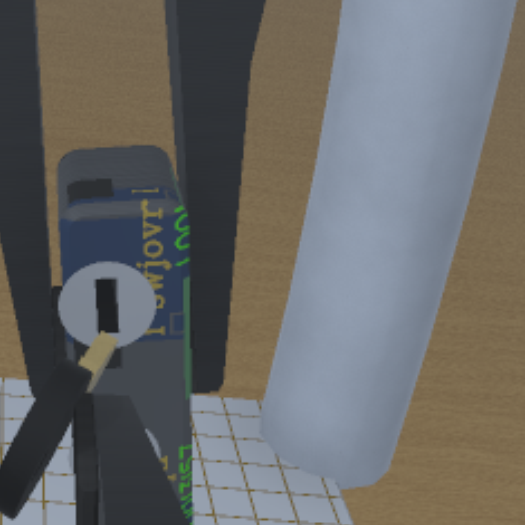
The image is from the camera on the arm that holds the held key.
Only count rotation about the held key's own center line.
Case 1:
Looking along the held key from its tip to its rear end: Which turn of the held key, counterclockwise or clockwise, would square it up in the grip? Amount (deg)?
24° clockwise
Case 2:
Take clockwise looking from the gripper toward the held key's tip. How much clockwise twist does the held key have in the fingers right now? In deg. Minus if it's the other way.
24
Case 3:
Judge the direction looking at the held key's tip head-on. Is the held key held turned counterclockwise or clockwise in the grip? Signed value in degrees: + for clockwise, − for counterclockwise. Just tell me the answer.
-24
